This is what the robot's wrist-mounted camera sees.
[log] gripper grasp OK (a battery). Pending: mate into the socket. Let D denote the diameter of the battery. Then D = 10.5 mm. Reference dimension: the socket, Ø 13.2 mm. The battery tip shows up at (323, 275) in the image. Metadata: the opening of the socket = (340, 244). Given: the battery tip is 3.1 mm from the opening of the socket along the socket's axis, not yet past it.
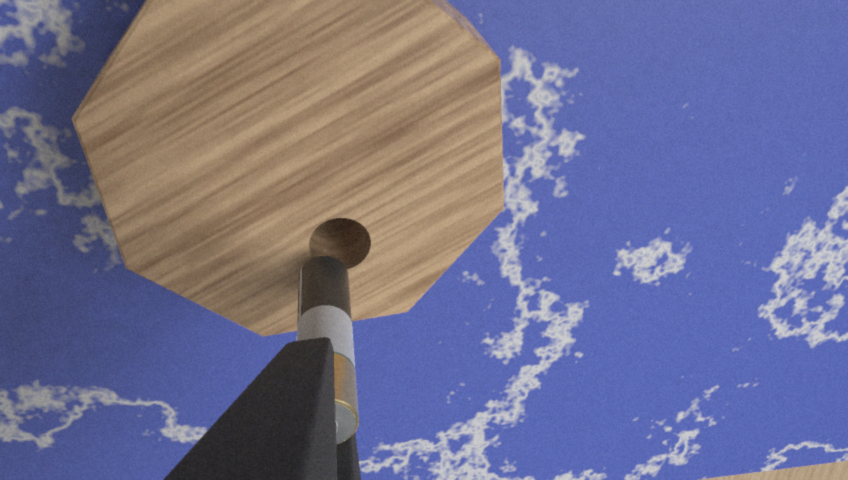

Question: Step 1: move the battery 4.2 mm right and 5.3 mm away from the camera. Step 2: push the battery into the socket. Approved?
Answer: No. That move goes the wrong way. Tilt the battery's tail end 2 degrees right, pivoting on its tip. Move the battery 4.2 mm right and 5.3 mm towards the camera. Then push it straight in.
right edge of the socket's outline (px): (370, 241)
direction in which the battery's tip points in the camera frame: [-0.12, -0.51, 0.85]
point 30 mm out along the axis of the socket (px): (352, 332)
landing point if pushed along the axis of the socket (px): (322, 267)
